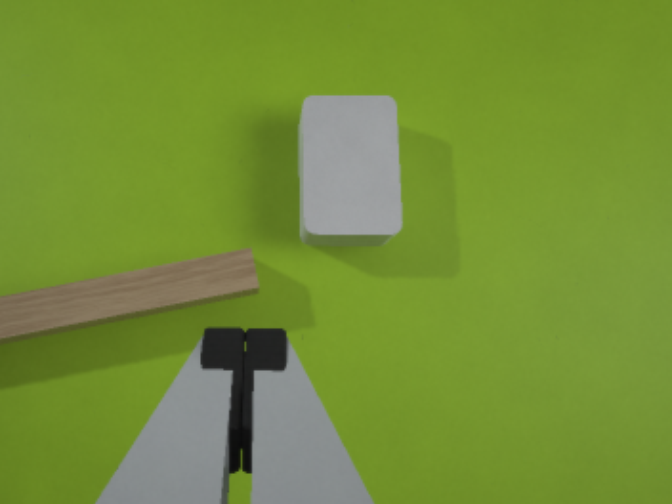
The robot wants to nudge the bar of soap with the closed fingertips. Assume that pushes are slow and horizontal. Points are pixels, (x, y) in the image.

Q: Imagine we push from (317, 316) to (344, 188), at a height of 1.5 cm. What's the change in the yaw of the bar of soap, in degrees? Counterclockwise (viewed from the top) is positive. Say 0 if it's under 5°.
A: 0

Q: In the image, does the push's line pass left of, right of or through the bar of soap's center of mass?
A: Through it

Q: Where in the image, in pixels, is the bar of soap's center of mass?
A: (347, 171)
